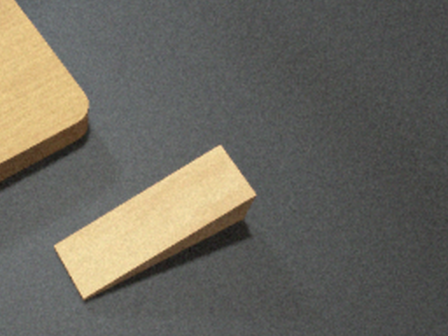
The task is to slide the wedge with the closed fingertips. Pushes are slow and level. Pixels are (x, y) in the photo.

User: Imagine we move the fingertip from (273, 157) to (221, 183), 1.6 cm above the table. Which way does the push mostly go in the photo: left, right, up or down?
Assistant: left

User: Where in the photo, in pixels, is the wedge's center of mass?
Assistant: (172, 215)

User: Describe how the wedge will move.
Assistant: It slides along with almost no turn.
